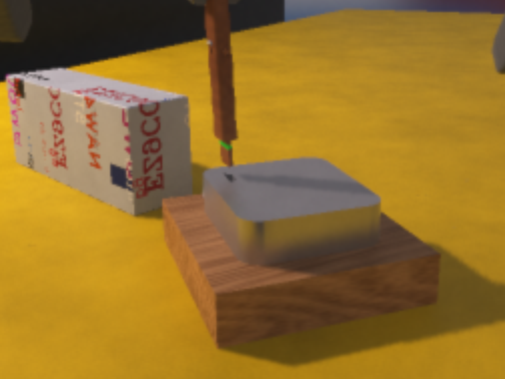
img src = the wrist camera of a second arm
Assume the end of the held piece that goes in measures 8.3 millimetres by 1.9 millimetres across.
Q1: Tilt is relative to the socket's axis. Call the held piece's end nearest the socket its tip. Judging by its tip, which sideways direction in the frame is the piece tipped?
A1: Right

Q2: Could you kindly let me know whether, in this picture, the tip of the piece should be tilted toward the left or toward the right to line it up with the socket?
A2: The tip should be tilted toward the left.

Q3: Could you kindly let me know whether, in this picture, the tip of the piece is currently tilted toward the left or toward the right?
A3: The tip is tilted toward the right.
